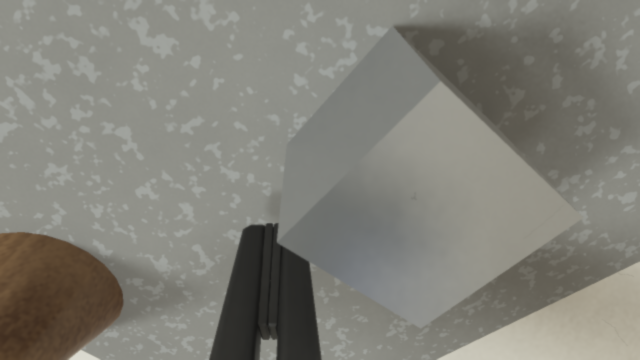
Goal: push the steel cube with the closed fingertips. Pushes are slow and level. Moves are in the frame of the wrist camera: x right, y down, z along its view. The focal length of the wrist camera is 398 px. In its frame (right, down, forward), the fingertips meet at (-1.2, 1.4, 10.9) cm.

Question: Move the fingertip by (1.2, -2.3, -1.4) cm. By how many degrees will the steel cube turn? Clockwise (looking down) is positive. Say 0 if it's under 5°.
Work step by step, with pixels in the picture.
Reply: The push goes from (275, 231) to (320, 144).
In the picture, it goes mostly up.
The center of mass is at (406, 174). Projected to the push's height, it's at (399, 158).
The push's line passes left of the center of mass.
Pushing up, left of the center of mass, turns it clockwise.
Answer: 28
